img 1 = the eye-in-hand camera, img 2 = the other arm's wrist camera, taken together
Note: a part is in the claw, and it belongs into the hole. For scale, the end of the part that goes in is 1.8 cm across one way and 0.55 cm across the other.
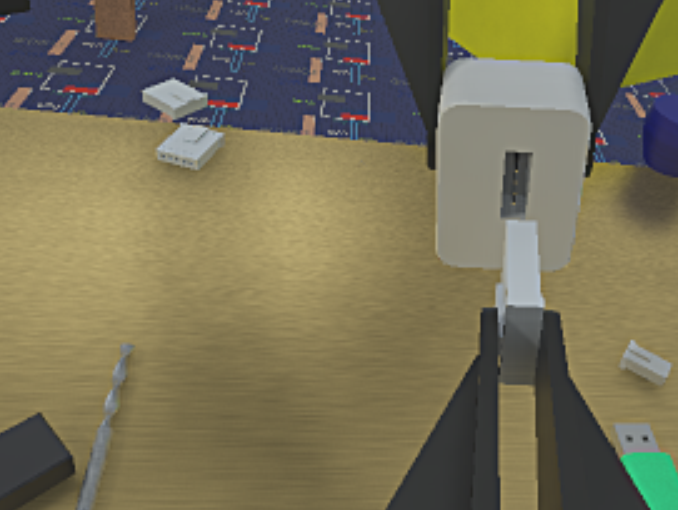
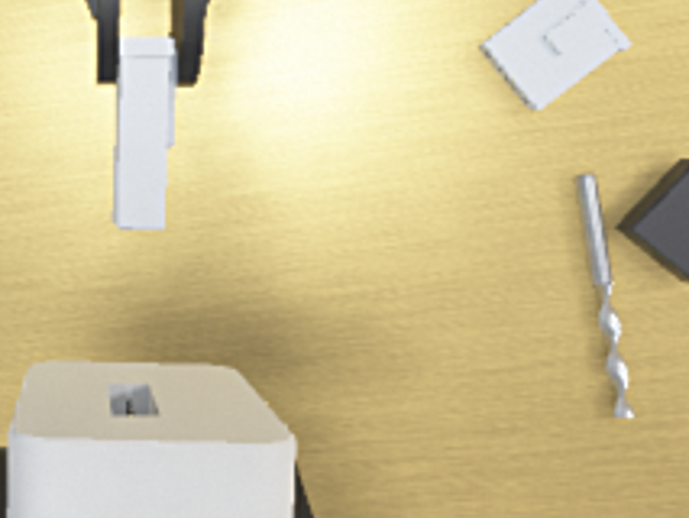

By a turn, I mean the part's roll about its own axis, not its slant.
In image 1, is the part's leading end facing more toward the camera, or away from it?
away
